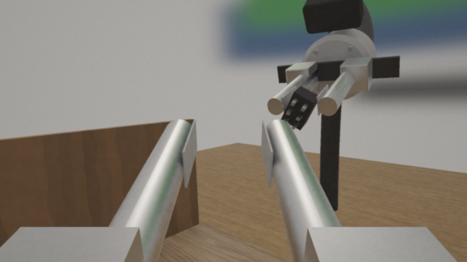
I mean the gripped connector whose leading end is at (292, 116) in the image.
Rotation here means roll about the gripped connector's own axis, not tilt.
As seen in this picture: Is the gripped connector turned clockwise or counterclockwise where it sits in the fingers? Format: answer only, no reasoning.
Clockwise
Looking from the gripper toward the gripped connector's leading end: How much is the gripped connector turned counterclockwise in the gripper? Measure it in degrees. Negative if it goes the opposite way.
31
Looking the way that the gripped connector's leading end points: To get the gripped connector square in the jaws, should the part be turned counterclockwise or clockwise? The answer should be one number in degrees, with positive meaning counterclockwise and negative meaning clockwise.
-31
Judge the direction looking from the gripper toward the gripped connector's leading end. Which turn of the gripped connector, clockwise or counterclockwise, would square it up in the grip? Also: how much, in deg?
Clockwise, 31 deg
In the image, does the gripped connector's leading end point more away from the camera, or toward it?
Toward
